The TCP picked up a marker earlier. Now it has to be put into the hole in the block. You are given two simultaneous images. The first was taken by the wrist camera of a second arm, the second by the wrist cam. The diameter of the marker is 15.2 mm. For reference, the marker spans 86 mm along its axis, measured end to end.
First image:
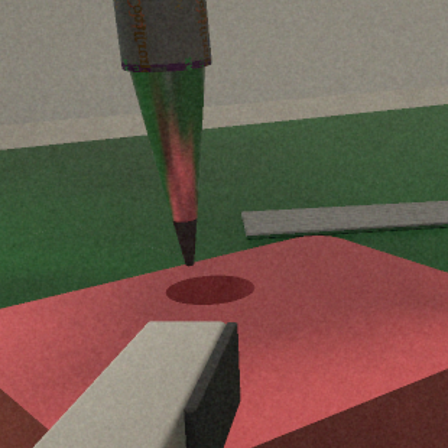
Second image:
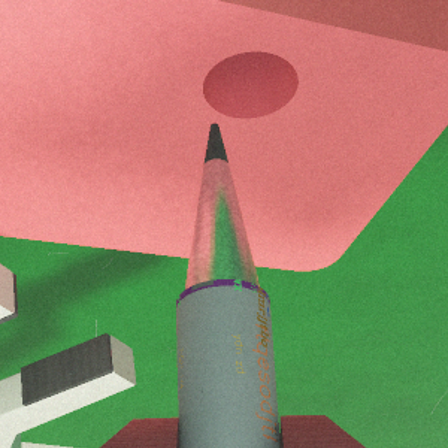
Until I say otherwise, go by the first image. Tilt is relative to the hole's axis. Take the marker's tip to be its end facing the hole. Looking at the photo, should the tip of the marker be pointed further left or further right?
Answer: It should be pointed further left.
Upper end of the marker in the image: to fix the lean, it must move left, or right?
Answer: right
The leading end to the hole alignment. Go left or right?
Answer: right
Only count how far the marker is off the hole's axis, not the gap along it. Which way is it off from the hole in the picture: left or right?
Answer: Left
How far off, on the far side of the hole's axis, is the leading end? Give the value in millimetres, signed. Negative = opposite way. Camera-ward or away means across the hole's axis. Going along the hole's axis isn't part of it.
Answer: -6
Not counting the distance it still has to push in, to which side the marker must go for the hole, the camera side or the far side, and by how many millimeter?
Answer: To the far side, 6 mm.
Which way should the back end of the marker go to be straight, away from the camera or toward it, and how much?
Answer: Away from the camera, 2 degrees.
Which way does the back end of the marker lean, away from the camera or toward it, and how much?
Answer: Toward the camera, 2 degrees.
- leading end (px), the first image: (189, 264)
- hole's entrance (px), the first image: (210, 289)
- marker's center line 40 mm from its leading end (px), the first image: (164, 44)
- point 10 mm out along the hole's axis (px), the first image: (207, 240)
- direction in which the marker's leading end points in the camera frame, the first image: [0.03, 0.92, 0.38]
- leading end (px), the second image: (214, 126)
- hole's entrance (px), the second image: (250, 86)
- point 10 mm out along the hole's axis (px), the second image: (256, 130)
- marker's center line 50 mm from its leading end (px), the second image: (226, 379)
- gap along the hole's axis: 7 mm
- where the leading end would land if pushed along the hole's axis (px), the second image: (211, 94)
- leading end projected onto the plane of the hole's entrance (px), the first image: (192, 301)
